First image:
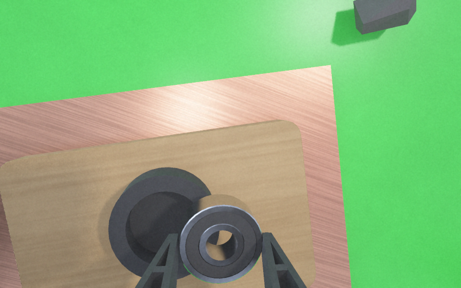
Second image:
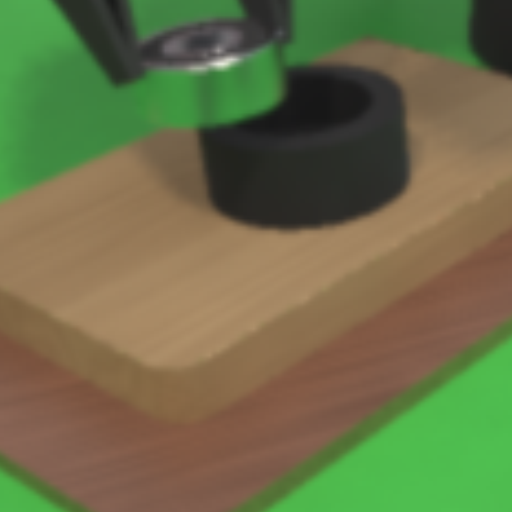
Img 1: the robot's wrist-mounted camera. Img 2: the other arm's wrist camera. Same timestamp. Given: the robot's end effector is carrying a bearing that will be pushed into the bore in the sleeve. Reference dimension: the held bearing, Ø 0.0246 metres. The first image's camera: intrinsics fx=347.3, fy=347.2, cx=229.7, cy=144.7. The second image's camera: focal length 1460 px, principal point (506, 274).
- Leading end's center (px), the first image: (217, 231)
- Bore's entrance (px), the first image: (165, 229)
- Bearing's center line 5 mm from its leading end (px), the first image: (219, 238)
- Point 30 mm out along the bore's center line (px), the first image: (158, 272)
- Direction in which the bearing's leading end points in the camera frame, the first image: [-0.14, -0.19, 0.97]
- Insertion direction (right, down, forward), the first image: [-0.13, -0.11, 0.98]
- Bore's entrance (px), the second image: (300, 104)
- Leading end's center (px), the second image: (215, 97)
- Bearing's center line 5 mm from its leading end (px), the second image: (209, 68)
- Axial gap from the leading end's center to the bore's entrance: 7 mm
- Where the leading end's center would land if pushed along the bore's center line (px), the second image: (221, 137)
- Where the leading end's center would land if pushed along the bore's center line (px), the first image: (215, 223)
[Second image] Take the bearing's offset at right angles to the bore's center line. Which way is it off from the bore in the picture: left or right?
Left
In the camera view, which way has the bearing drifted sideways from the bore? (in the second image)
To the left
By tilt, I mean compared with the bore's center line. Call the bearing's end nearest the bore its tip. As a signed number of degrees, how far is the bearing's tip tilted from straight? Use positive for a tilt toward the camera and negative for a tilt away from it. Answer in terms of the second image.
+3.3°
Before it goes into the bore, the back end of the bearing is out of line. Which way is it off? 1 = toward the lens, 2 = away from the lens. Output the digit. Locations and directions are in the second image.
2
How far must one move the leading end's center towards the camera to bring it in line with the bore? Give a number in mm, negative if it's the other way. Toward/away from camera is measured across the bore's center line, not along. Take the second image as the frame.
-10
